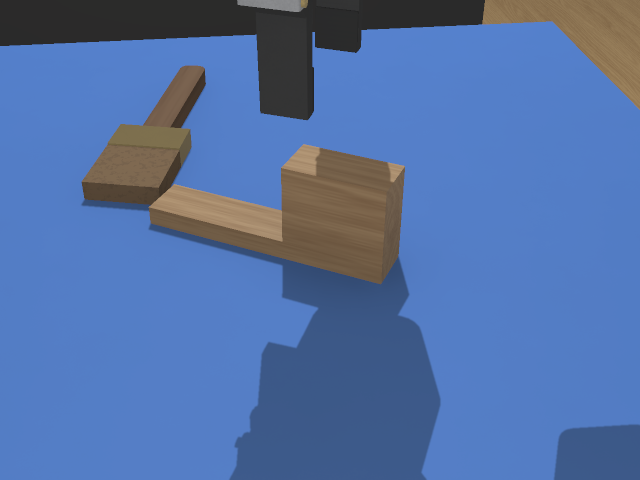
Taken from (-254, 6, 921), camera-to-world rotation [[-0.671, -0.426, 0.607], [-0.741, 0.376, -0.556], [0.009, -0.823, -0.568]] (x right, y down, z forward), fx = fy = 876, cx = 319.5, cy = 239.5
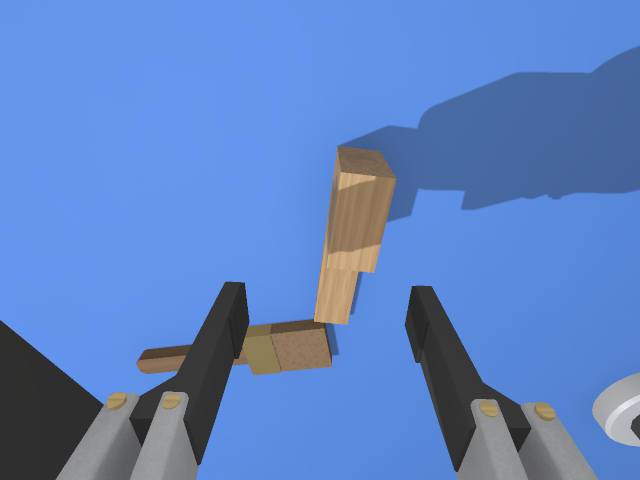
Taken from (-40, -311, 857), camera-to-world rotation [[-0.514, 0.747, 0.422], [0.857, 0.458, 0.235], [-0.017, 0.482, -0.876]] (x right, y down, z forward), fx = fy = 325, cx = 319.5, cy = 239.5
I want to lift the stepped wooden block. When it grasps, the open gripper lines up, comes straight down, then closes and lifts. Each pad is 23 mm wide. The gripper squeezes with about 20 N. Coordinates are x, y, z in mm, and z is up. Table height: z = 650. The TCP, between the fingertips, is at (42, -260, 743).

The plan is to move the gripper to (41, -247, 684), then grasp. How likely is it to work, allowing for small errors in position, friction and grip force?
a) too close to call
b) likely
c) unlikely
b
